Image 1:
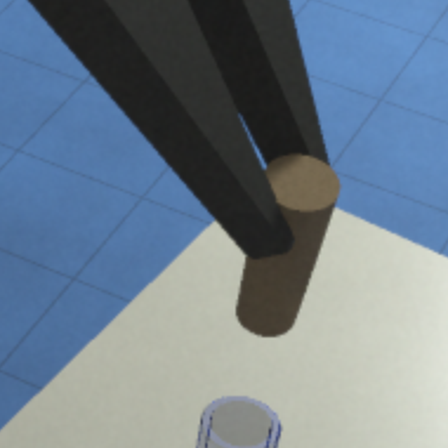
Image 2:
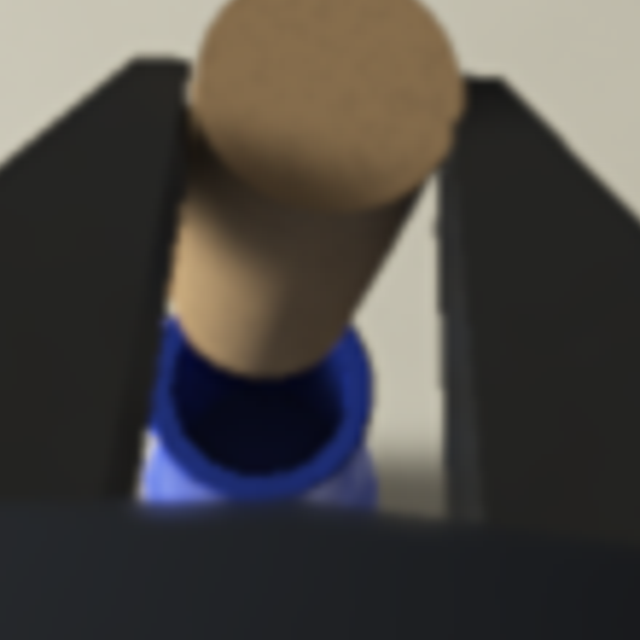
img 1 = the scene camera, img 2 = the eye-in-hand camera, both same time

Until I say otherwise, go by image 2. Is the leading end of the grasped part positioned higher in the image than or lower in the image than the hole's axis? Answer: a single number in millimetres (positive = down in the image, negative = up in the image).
-0.6

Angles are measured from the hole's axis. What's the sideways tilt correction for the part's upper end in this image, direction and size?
Left, 5°

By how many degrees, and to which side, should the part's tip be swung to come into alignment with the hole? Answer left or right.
5 degrees, right

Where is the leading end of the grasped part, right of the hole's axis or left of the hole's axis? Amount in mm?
right, 0.4 mm

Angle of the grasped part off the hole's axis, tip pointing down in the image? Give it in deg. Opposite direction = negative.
4
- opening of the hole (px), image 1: [241, 423]
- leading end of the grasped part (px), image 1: [265, 313]
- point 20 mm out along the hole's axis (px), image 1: [253, 360]
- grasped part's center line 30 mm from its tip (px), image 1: [293, 212]
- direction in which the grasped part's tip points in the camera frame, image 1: [-0.05, 0.54, 0.84]
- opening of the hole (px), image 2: [259, 387]
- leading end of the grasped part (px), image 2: [264, 284]
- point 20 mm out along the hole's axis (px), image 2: [259, 336]
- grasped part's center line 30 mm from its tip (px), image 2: [313, 134]
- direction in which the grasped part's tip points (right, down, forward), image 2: [-0.10, 0.36, 0.93]
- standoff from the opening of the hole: 34.2 mm
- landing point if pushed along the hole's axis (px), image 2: [265, 379]
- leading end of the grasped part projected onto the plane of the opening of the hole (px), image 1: [243, 425]
